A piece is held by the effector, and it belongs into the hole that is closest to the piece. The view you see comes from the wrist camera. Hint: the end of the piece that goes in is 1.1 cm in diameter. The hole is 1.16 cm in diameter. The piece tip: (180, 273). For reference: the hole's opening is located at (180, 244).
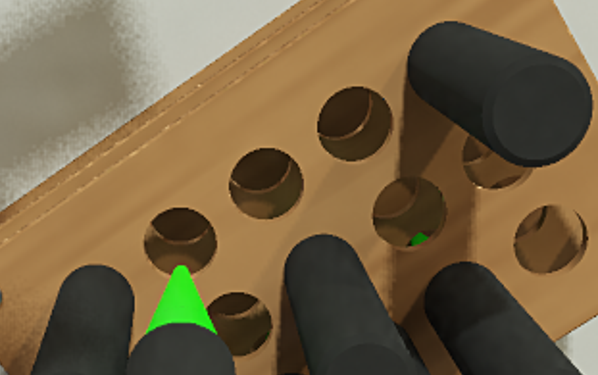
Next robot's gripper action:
It's lined up and straight, so push it straight in.
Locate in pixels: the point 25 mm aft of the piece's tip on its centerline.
(180, 315)
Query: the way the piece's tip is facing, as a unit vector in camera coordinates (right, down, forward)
[0.00, -0.38, 0.92]
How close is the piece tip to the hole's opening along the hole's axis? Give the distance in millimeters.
Can't tell exactly when looking along the axis: roughly 9 to 34 mm. A side view would help.
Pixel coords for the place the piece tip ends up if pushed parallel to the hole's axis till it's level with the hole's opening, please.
(181, 246)
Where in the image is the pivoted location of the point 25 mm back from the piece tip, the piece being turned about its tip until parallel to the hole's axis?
(180, 314)
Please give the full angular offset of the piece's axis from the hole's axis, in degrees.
0.2
